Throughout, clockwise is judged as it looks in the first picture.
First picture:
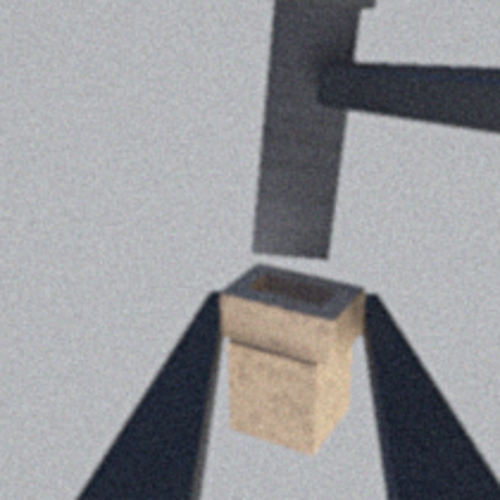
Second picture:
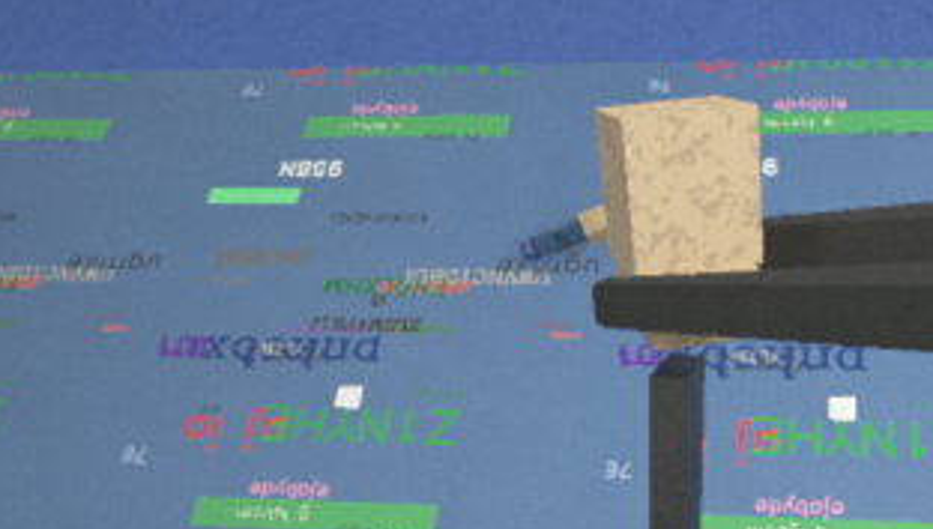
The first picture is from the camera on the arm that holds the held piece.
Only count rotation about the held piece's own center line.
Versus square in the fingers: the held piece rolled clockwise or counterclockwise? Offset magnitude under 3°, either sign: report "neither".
clockwise
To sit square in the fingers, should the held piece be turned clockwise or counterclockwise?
counterclockwise
